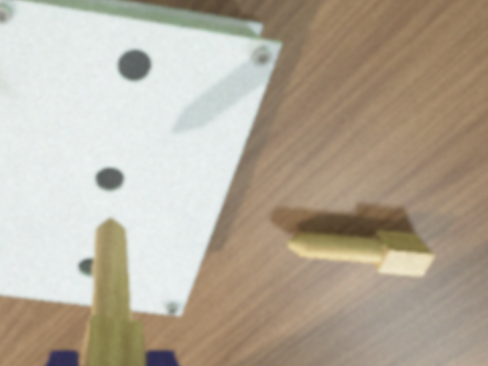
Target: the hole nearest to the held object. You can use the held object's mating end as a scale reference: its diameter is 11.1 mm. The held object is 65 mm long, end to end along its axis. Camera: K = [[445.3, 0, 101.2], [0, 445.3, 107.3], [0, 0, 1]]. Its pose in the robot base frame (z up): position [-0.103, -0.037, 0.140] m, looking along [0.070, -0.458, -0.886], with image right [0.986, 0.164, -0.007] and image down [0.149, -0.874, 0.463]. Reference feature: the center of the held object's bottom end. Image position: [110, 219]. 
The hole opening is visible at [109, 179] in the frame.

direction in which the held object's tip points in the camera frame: [0.01, -0.46, 0.89]
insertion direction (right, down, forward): [0.01, -0.46, 0.89]
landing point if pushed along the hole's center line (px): [109, 179]

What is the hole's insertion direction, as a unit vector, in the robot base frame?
[0.00, 0.00, -1.00]

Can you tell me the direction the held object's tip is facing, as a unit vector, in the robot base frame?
[0.00, 0.00, -1.00]

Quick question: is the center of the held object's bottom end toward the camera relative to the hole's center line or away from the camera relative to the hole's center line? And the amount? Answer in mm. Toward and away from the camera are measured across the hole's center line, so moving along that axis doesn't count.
toward, 0.2 mm
